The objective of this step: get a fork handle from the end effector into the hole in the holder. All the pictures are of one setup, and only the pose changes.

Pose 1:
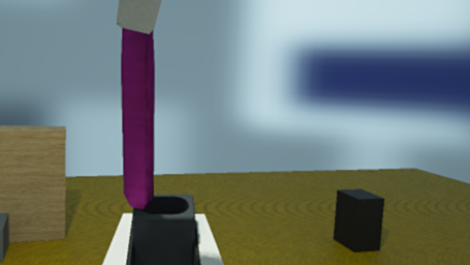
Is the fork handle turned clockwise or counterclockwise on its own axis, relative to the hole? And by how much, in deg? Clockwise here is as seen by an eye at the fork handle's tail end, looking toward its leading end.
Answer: 21 degrees clockwise

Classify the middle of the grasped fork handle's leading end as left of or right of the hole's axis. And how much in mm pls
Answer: 8 mm left

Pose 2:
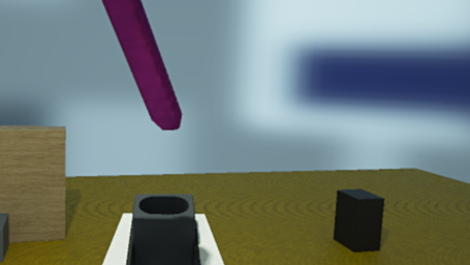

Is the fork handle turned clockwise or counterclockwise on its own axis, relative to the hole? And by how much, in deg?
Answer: 22 degrees clockwise

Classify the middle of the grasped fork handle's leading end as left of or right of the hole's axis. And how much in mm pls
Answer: 2 mm right

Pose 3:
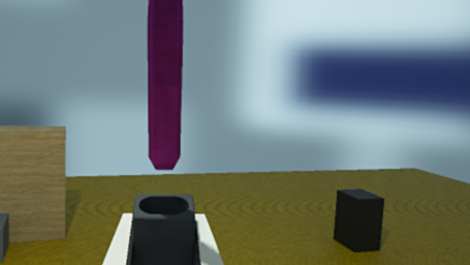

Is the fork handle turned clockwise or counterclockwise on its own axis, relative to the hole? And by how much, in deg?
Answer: 0 degrees

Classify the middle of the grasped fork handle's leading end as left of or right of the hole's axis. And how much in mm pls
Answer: 0 mm

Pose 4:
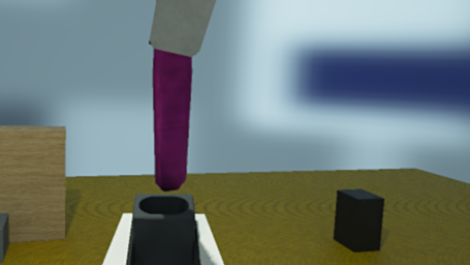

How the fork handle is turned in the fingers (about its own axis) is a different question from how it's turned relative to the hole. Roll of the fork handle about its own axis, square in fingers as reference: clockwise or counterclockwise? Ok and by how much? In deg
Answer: 11 degrees counterclockwise

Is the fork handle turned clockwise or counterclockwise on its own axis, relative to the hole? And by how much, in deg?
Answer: 11 degrees counterclockwise

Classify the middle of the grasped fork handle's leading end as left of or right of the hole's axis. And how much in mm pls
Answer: 2 mm right

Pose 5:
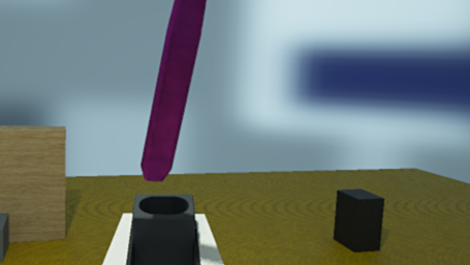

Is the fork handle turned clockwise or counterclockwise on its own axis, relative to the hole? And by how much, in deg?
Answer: 15 degrees counterclockwise

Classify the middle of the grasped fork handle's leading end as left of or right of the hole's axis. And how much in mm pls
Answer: 3 mm left

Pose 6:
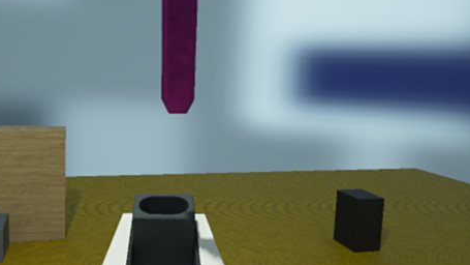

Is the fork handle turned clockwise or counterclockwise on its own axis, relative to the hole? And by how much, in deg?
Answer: 0 degrees

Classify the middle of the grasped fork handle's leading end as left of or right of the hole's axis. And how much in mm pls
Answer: 4 mm right

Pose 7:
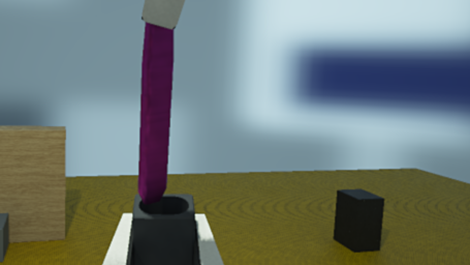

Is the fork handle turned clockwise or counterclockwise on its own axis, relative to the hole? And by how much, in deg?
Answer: 32 degrees counterclockwise

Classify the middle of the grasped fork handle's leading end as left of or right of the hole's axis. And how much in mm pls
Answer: 4 mm left

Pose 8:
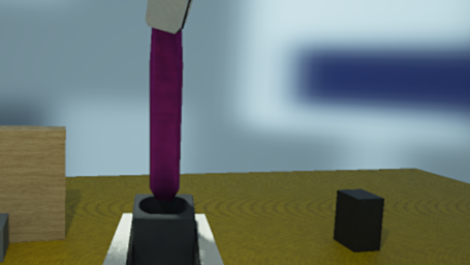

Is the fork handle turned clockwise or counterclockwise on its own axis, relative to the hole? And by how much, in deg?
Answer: 6 degrees clockwise

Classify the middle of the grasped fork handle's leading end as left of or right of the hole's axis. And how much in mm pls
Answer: 0 mm
